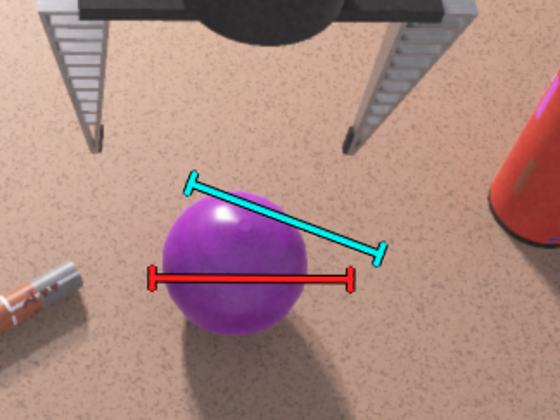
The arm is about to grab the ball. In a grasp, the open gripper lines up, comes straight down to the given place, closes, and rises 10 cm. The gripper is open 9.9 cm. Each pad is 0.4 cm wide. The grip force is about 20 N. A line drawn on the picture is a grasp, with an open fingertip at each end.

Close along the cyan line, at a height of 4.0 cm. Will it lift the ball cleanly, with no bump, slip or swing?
No
